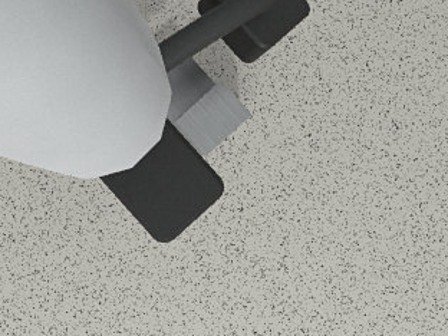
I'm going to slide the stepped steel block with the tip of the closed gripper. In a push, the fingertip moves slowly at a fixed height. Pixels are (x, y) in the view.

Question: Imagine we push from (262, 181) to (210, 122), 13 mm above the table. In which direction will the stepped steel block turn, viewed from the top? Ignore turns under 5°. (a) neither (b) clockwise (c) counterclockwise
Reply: a
